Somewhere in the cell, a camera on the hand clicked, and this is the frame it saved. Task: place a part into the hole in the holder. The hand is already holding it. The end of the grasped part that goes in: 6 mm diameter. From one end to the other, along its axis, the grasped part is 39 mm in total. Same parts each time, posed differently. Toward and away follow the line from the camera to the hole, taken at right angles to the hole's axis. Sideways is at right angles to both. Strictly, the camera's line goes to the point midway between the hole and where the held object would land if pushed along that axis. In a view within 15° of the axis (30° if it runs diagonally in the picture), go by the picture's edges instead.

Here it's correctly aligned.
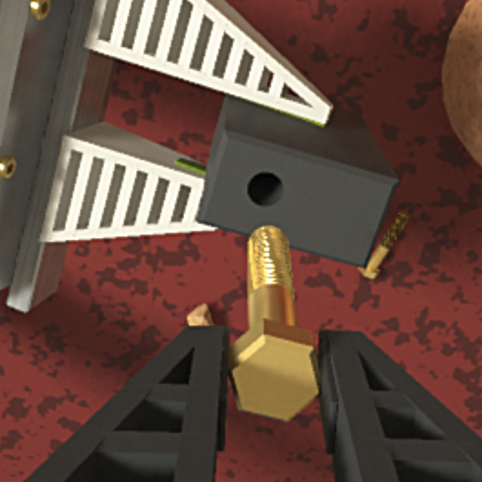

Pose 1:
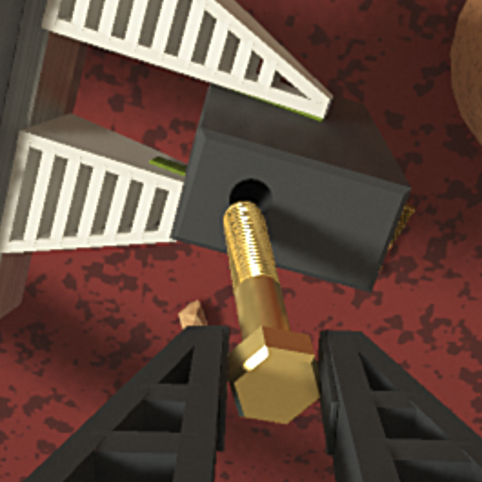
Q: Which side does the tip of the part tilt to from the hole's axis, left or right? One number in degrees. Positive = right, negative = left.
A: -6
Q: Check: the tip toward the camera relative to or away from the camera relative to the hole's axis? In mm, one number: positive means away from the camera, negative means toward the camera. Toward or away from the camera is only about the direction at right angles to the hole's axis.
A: 1.8
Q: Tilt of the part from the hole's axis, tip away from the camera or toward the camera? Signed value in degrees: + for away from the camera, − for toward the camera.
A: -6
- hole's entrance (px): (251, 199)
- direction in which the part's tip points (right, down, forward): [-0.13, -0.44, 0.89]

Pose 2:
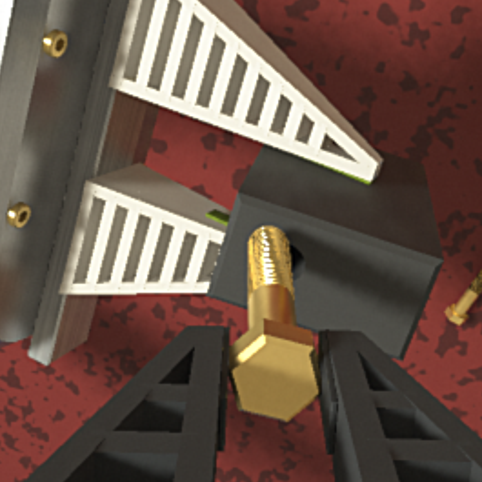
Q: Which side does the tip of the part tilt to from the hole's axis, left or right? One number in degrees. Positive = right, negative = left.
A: -8
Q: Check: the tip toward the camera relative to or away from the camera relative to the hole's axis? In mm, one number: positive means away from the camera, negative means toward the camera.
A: -3.7
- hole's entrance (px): (283, 263)
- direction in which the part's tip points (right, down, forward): [-0.03, -0.32, 0.95]

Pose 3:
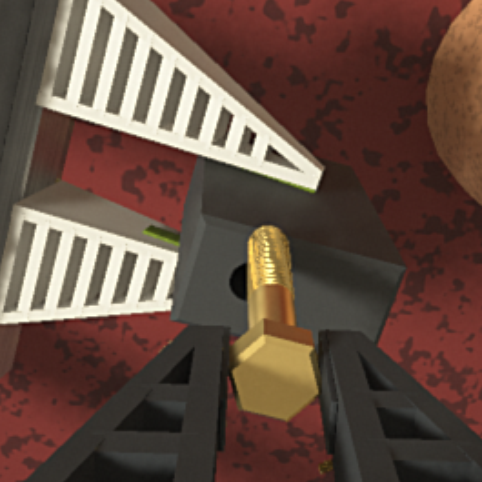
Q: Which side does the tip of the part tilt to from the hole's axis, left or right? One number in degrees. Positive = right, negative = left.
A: 2
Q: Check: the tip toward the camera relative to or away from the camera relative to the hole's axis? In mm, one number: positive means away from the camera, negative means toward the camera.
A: -6.3
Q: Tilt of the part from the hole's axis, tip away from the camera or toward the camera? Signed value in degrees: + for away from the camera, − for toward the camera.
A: 0
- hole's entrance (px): (250, 281)
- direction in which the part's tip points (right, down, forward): [-0.03, -0.32, 0.95]

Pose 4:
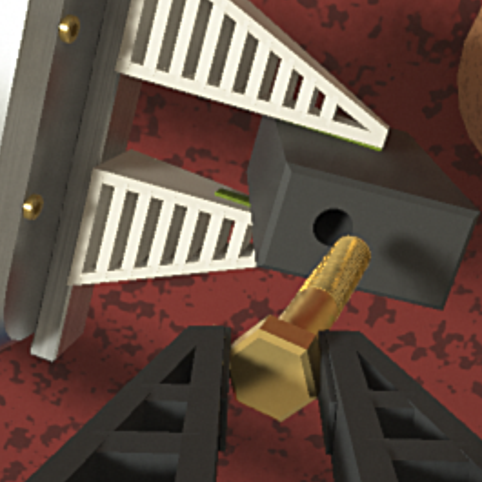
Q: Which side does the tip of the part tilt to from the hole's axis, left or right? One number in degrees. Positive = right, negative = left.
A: 20
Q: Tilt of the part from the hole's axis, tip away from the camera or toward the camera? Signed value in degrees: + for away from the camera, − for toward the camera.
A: 10
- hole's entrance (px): (332, 227)
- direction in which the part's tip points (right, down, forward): [0.31, -0.27, 0.91]

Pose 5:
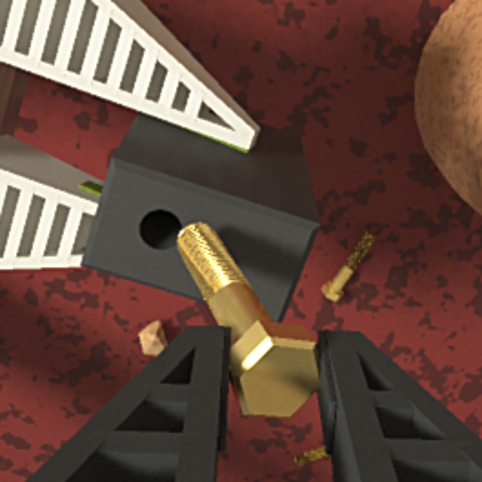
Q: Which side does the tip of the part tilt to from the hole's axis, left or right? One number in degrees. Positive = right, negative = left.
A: -17
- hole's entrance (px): (160, 229)
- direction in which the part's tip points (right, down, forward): [-0.32, -0.33, 0.89]

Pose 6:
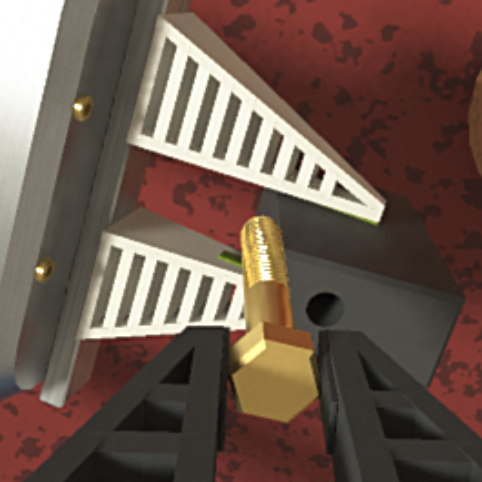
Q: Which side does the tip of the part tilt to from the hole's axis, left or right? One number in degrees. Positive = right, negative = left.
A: -1
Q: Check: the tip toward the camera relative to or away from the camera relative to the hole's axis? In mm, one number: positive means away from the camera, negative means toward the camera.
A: -19.9
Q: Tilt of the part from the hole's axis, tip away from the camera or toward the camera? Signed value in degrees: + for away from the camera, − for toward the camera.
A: -3
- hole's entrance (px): (325, 309)
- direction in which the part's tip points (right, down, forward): [-0.06, -0.37, 0.93]

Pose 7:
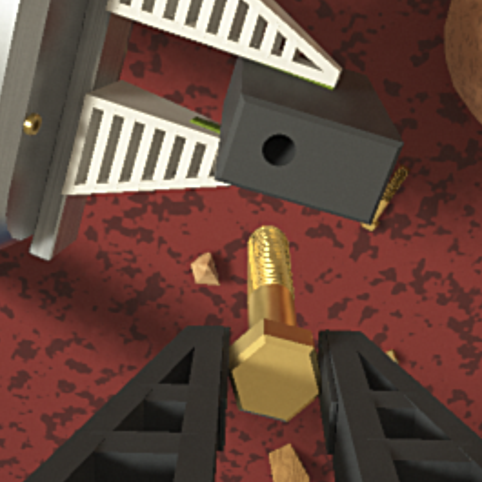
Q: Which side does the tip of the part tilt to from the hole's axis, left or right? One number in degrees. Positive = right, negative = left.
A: 0
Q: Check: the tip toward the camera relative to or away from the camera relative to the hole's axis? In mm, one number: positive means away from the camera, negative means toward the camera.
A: 1.3
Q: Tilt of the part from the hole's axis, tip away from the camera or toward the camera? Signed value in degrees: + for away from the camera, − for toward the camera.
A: 4
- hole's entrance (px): (278, 150)
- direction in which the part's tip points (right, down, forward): [-0.03, -0.32, 0.95]
